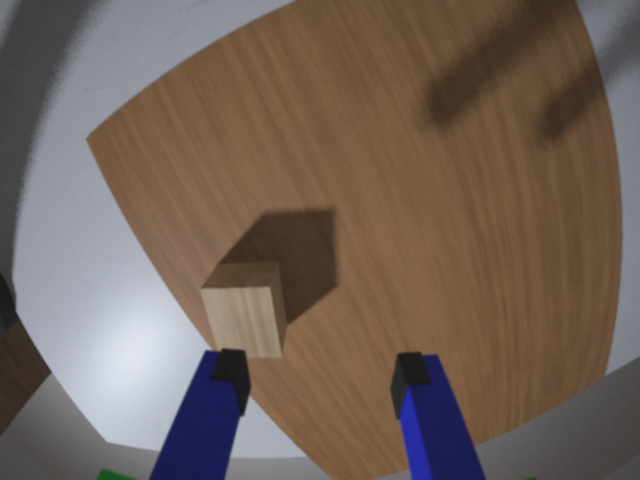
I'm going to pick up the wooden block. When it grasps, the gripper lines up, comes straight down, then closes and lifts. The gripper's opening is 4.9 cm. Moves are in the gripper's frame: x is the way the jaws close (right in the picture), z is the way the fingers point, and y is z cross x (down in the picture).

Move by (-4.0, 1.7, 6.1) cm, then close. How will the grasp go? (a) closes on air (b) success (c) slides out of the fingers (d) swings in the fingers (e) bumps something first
b

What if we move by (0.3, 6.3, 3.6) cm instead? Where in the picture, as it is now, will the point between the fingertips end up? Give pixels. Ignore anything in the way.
(326, 406)

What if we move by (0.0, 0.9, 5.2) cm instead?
(322, 310)
